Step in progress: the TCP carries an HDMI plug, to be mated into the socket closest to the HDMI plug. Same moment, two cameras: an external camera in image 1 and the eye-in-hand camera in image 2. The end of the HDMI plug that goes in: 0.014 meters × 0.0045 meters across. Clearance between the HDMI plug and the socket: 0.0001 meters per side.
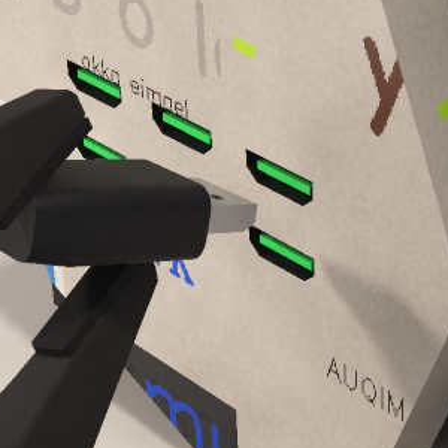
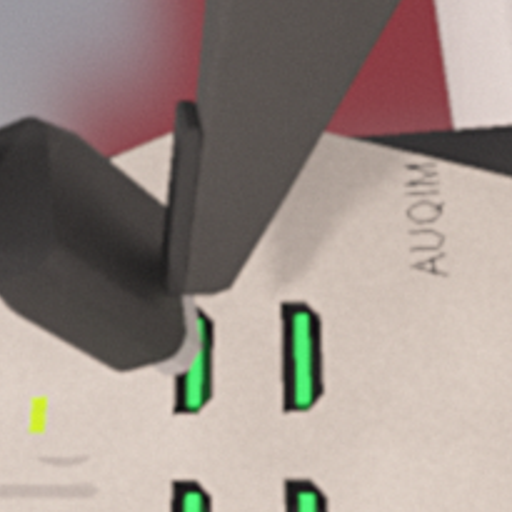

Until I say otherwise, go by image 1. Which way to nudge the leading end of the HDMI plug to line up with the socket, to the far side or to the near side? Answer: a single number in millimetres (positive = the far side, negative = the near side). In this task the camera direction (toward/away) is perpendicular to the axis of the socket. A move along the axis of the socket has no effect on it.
0.6
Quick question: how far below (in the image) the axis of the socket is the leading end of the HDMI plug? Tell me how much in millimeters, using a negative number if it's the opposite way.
0.3
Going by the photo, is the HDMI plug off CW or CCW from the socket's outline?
It's off 6° CCW.
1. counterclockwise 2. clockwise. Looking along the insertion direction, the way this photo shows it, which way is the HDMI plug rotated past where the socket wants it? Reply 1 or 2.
1
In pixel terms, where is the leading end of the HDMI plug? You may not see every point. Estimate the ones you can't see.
x=226, y=206
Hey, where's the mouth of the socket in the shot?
x=279, y=179
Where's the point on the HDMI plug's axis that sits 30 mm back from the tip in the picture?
x=29, y=212
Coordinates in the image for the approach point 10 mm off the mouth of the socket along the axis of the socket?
x=224, y=204
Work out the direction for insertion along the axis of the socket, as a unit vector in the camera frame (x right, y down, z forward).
[0.67, -0.31, 0.68]
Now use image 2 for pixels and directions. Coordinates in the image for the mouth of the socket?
x=194, y=358
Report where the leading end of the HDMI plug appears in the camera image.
x=179, y=314
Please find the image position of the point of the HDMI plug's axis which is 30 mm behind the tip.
x=33, y=213
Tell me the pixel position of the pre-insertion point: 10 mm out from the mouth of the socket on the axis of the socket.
x=180, y=320
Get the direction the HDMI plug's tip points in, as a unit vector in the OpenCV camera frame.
[0.57, 0.38, 0.73]
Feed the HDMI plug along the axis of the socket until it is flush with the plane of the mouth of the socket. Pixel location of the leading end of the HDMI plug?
x=193, y=353
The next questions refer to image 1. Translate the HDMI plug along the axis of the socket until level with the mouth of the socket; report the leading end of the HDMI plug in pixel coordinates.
x=282, y=180
